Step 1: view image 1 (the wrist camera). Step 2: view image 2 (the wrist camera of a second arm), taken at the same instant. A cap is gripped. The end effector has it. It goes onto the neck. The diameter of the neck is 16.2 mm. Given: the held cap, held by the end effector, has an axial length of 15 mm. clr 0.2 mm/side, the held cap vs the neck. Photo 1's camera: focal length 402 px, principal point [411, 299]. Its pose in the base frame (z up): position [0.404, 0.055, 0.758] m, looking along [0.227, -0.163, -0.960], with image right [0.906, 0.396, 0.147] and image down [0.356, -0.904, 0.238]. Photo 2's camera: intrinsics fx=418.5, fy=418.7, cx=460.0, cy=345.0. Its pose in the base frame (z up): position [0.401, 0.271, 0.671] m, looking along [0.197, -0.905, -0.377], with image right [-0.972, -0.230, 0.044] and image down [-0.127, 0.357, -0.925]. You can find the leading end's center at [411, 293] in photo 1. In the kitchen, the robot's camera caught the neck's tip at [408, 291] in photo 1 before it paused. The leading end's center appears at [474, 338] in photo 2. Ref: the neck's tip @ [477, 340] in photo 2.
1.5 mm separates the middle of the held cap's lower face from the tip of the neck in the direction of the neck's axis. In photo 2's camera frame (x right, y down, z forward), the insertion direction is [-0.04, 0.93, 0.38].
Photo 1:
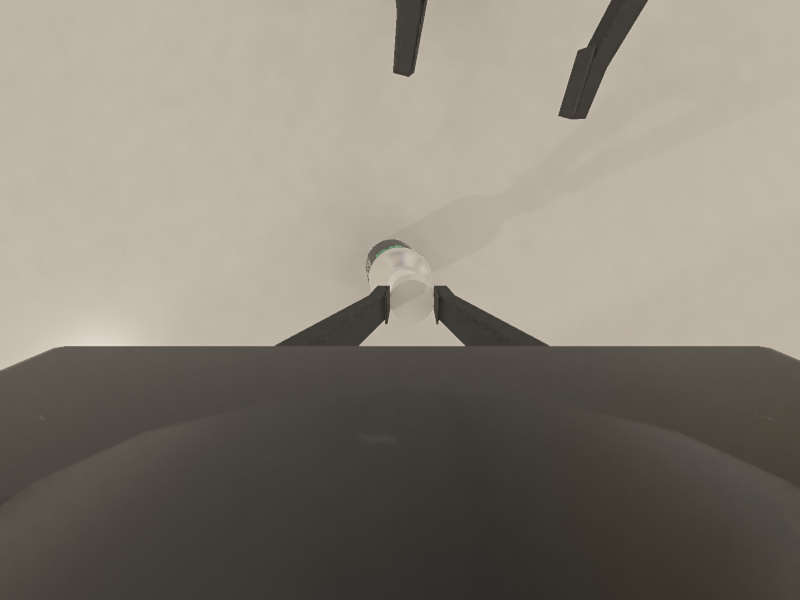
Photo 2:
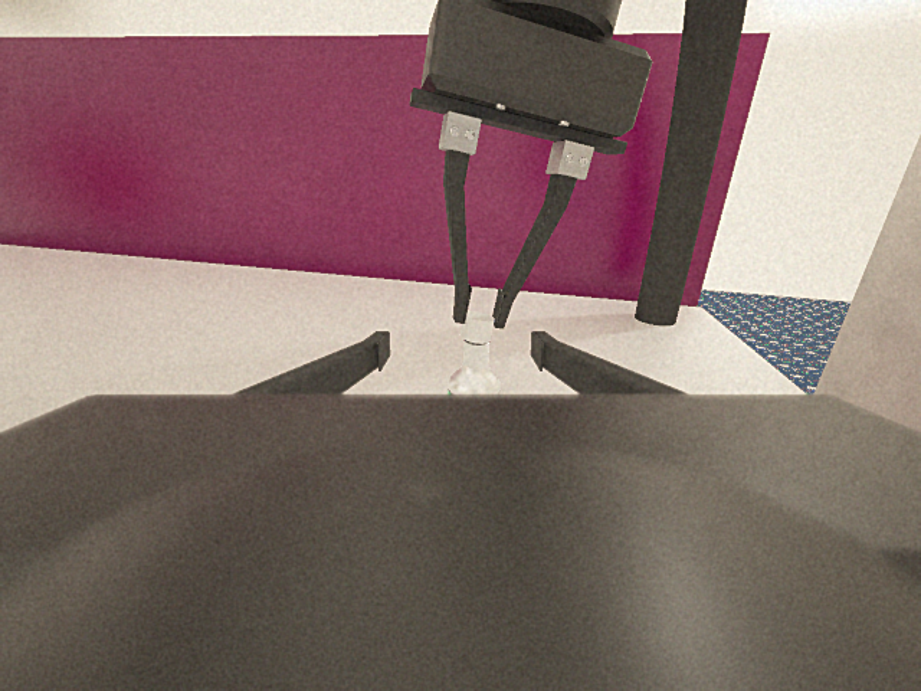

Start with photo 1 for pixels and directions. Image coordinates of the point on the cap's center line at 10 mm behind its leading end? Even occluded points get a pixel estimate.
[411, 298]
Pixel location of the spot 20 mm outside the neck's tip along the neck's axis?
[414, 302]
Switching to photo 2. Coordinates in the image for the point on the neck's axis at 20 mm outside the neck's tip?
[478, 310]
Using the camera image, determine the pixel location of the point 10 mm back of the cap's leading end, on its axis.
[477, 323]
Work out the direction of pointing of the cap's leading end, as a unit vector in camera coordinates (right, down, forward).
[-0.19, 0.92, 0.34]
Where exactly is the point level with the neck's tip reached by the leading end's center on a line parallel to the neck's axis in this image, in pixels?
[474, 340]
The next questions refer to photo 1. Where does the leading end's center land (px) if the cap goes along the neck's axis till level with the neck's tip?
[411, 292]
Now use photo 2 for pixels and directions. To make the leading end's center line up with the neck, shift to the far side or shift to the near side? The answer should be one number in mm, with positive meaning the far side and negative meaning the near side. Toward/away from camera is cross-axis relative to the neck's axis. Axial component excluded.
-0.3
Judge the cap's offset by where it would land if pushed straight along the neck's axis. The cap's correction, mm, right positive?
1.6 mm
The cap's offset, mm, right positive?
-1.6 mm
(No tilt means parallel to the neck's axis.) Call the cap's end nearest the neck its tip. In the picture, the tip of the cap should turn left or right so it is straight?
right
